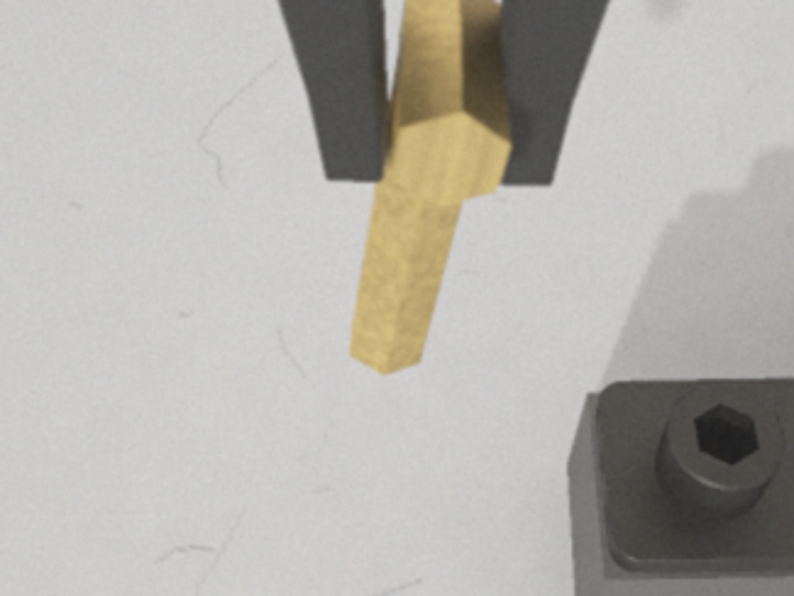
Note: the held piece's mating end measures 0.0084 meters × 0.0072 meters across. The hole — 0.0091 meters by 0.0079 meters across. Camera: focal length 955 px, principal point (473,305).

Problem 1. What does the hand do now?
Swing the held piece's back end 10.5 degrees left and 9.5 degrees to the near side, pivoting on its tip. Move the held piece 40 mm right and 13 mm to the far side. Then guide it straight in.
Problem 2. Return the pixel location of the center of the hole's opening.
(726,434)
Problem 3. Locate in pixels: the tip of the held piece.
(384,346)
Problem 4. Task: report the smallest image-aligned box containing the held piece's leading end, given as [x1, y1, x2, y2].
[353, 320, 415, 373]
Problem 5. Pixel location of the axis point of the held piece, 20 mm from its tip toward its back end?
(415,206)
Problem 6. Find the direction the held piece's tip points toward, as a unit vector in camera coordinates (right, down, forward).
[-0.20, 0.64, 0.74]
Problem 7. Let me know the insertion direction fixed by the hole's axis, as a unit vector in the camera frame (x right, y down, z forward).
[0.01, 0.56, 0.83]
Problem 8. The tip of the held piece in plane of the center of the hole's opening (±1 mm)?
no
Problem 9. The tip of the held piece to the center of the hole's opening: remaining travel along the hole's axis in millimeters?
30 mm
